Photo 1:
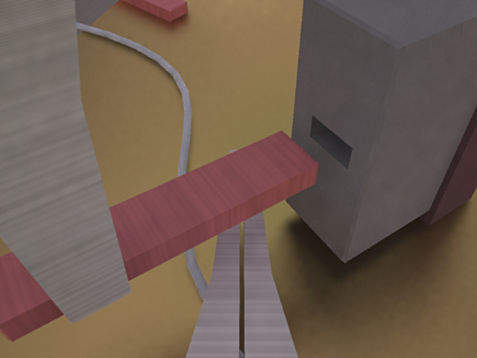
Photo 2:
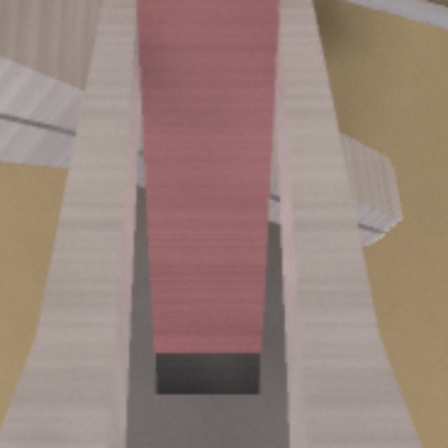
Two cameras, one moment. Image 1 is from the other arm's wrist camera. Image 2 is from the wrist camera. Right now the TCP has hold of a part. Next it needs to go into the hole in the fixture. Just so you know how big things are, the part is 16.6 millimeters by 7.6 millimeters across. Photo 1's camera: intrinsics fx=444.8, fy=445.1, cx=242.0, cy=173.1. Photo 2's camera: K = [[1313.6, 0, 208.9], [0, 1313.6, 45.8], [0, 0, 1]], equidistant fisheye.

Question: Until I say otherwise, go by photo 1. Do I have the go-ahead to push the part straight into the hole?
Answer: Yes. It's lined up and straight, so guide it straight in.
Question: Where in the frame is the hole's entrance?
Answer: (329, 141)
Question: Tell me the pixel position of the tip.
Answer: (300, 155)
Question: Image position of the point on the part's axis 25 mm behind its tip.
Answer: (225, 191)
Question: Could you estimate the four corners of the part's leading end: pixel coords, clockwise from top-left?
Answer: (284, 132), (318, 163), (316, 179), (283, 148)
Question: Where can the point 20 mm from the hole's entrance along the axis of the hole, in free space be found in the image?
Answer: (274, 168)
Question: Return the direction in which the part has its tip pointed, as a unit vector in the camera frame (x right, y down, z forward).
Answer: [0.84, -0.40, 0.37]
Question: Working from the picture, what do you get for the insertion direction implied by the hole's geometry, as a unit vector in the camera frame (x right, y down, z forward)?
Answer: [0.84, -0.40, 0.37]
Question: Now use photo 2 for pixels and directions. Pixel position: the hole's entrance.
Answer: (207, 372)
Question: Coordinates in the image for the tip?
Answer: (207, 336)
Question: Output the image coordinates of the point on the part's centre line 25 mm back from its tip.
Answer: (207, 236)
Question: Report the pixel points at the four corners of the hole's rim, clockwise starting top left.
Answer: (155, 351), (260, 351), (261, 393), (154, 393)
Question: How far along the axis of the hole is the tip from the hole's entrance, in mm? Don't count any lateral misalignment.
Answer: 11 mm
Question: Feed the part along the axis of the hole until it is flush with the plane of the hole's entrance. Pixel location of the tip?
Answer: (207, 374)
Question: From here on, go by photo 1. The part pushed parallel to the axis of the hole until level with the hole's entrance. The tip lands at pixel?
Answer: (329, 141)
